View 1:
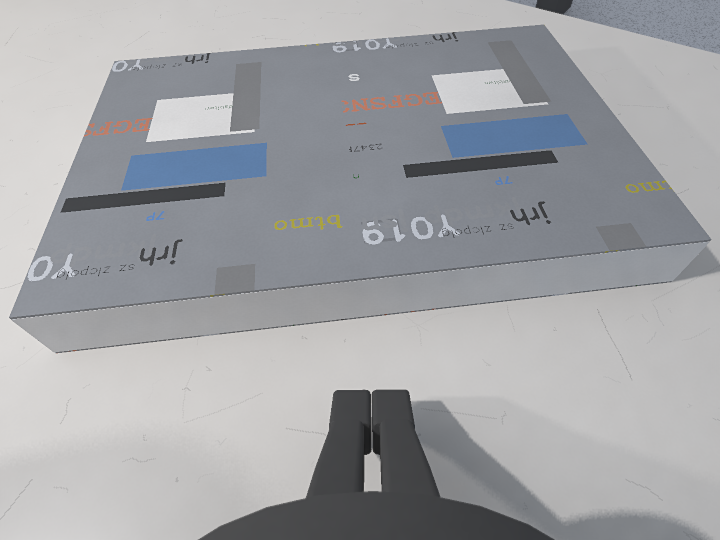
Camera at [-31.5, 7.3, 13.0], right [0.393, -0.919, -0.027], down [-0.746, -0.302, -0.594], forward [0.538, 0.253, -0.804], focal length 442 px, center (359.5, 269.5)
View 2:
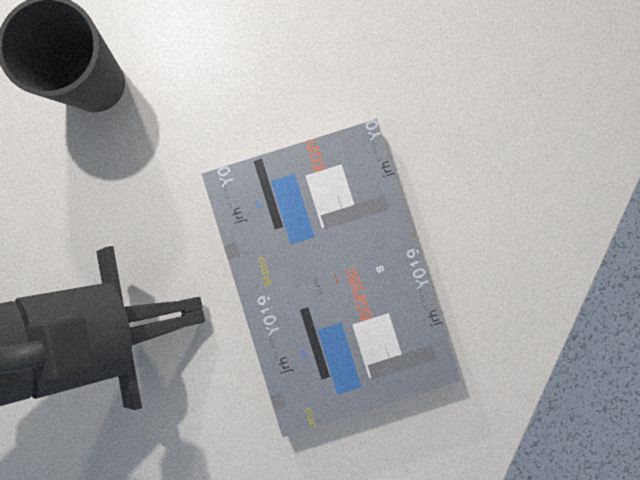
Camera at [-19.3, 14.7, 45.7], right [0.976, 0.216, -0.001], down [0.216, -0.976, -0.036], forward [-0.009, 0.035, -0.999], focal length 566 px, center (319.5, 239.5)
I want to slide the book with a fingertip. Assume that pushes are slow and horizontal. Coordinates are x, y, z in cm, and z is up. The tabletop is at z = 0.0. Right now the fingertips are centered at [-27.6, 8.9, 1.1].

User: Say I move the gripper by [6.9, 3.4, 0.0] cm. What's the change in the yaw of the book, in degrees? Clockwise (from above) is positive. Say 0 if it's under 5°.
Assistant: 0
